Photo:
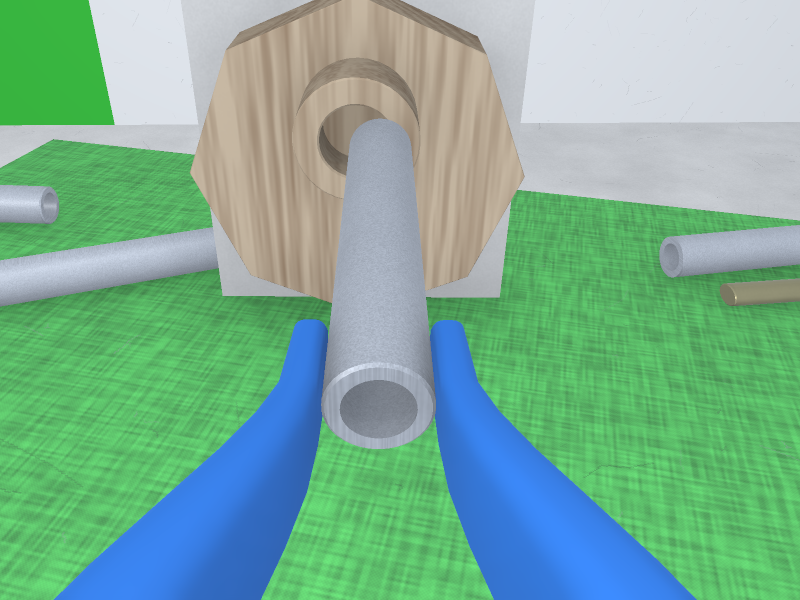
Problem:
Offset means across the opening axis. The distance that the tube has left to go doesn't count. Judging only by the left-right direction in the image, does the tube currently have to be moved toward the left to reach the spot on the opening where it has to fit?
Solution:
Yes
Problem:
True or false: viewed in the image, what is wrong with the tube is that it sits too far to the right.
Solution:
True
